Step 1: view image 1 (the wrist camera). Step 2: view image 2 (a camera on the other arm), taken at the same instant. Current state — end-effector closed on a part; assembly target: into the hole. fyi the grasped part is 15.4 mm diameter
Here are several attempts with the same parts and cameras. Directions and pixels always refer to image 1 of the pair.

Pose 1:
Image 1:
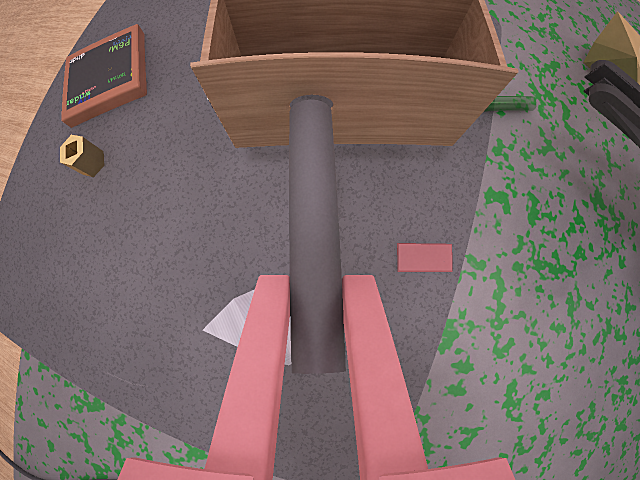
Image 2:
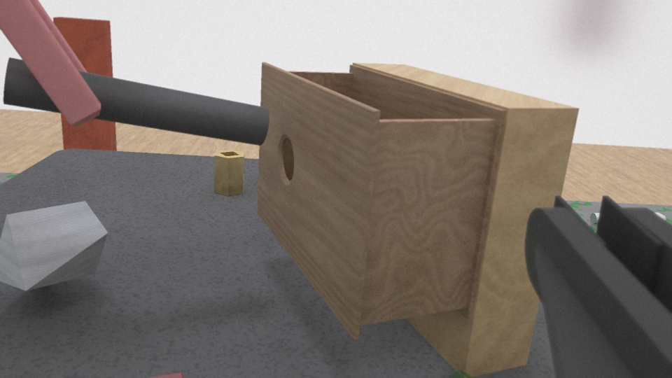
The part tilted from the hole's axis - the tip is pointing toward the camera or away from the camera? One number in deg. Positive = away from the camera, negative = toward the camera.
+11

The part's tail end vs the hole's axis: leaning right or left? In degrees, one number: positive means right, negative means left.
0
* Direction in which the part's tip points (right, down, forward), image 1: [-0.03, -0.95, 0.31]
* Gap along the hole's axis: 10 mm

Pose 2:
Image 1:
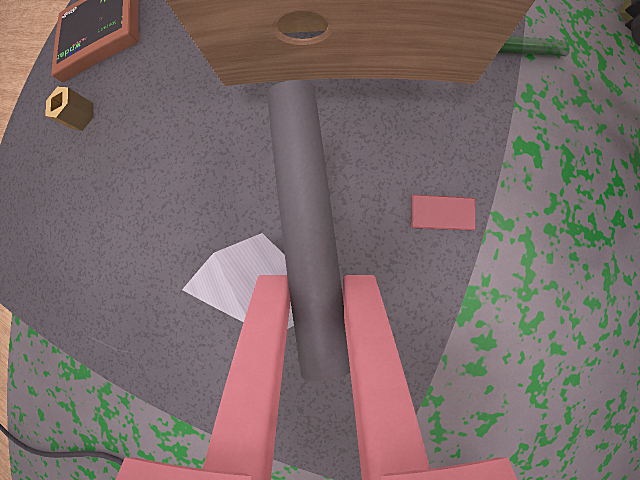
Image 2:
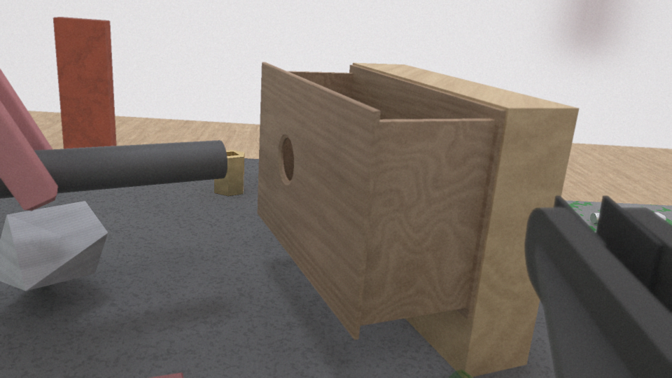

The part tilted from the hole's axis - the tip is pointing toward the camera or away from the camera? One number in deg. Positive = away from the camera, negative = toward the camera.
+1

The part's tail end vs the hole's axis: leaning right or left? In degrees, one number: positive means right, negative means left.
+7
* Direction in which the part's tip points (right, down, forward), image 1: [-0.13, -0.99, 0.04]
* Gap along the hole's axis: 26 mm

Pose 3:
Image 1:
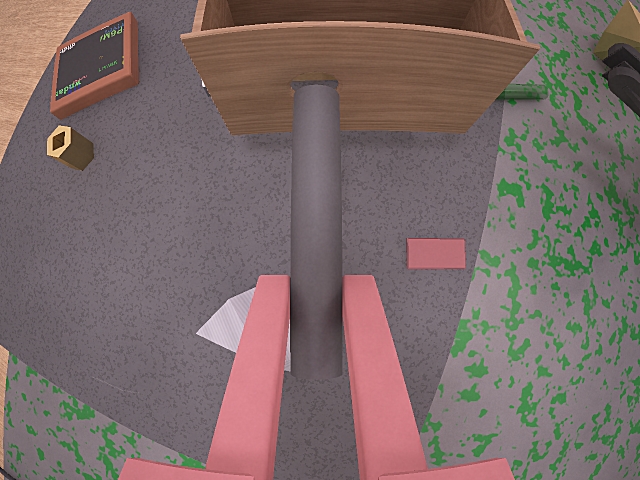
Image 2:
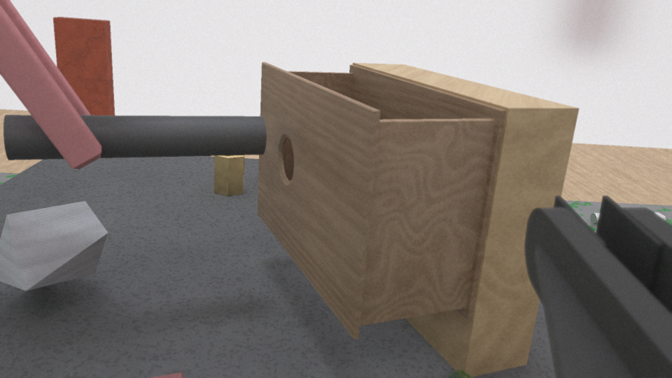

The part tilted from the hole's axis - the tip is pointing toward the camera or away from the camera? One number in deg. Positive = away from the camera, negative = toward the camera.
0

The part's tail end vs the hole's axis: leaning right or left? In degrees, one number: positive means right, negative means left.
-2
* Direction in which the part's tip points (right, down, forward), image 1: [0.00, -0.99, 0.13]
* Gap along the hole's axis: 11 mm

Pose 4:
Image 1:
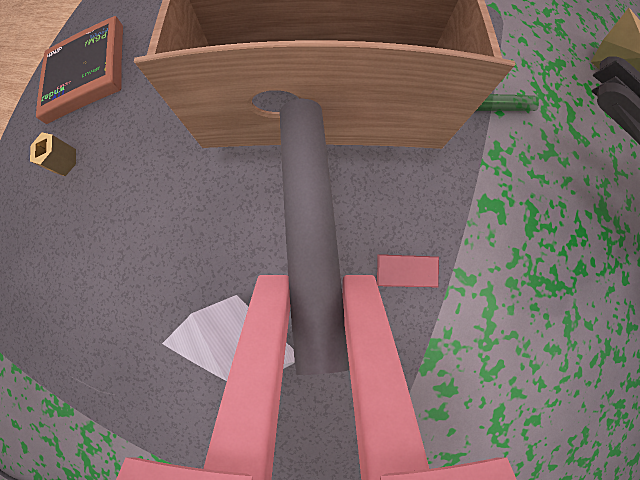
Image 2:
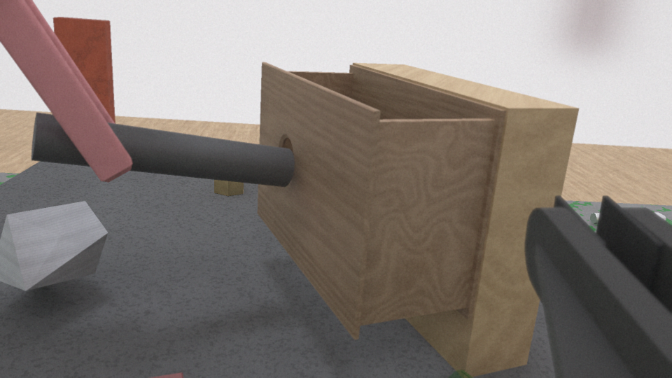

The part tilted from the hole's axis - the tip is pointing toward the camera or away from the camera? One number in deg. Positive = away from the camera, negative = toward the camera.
+11

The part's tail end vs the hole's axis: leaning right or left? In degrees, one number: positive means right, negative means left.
+4
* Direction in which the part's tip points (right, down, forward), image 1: [-0.08, -0.95, 0.29]
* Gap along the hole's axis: 3 mm
